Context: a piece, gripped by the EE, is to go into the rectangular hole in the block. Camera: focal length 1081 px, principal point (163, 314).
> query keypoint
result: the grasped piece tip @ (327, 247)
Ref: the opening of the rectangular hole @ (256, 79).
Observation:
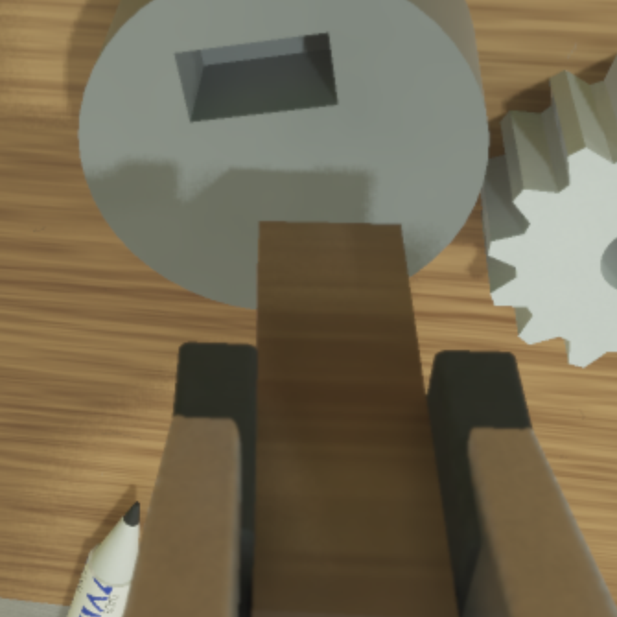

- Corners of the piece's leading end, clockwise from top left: (258, 220), (401, 223), (393, 273), (257, 270)
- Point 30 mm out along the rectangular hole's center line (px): (236, 202)
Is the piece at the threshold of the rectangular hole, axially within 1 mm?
No
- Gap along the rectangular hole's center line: 17.3 mm
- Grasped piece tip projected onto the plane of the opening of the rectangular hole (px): (331, 176)
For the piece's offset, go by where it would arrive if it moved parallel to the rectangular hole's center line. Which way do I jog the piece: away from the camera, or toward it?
toward
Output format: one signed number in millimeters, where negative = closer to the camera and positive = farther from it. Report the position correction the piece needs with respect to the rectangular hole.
-15.2
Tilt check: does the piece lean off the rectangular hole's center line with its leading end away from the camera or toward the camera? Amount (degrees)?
0 degrees
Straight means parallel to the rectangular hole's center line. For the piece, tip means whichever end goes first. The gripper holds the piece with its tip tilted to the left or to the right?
The tip is tilted to the left.
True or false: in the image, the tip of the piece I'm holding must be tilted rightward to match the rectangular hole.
True
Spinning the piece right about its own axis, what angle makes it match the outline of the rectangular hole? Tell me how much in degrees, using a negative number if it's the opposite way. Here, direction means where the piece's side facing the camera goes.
-11
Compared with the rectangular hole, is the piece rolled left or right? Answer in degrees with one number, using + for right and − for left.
+11
